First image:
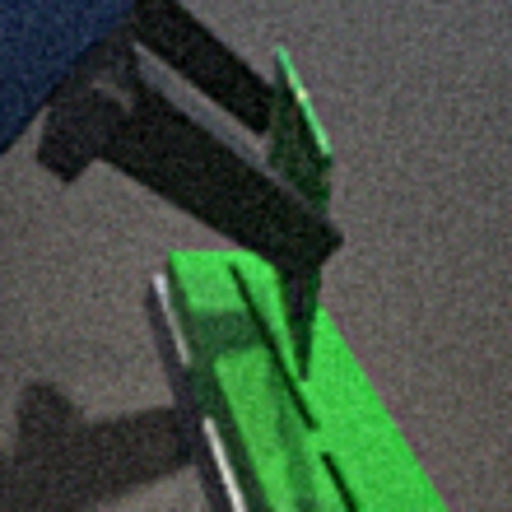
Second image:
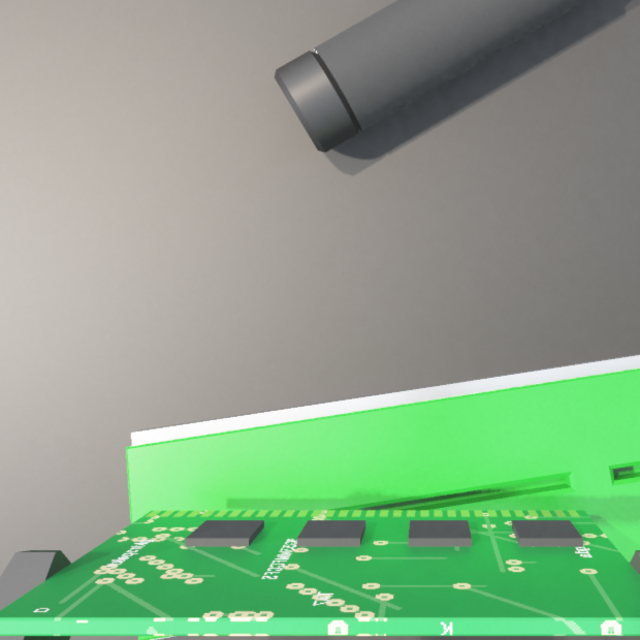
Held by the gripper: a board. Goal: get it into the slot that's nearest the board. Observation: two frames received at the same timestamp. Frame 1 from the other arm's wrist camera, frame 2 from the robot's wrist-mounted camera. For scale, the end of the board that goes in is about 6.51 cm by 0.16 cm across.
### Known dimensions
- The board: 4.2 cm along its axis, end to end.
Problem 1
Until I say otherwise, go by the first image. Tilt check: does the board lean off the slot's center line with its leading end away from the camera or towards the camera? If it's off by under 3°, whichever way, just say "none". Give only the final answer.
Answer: none
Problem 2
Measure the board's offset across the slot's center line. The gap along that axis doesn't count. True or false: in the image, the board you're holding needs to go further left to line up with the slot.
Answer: True
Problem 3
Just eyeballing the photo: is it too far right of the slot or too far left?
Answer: It's too far right.
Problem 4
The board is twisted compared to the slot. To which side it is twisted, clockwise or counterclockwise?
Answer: Clockwise
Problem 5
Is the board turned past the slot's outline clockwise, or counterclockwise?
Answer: clockwise
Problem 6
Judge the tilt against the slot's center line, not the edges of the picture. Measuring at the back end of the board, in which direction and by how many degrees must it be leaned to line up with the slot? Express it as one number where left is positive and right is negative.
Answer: -4.3°
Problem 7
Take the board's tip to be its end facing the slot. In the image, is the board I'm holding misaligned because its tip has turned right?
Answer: Yes
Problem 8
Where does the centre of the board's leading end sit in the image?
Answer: (281, 293)
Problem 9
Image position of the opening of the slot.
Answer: (267, 336)
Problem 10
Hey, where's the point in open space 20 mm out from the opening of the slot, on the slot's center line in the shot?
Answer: (283, 249)
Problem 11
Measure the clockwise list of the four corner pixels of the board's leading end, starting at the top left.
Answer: (261, 228), (268, 228), (307, 378), (298, 378)
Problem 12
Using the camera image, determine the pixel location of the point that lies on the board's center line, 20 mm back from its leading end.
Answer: (290, 202)
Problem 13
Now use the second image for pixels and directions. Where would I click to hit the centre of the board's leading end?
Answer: (368, 515)
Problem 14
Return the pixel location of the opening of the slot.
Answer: (374, 512)
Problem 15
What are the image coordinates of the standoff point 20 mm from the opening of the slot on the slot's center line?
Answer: (363, 537)
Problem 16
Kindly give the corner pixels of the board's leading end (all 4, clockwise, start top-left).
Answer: (159, 510), (576, 510), (576, 521), (159, 521)
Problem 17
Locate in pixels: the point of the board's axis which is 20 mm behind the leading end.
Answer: (355, 556)
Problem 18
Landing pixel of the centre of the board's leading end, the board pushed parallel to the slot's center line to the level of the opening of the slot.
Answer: (373, 505)
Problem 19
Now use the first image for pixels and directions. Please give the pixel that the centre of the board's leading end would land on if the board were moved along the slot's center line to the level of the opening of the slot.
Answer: (273, 336)
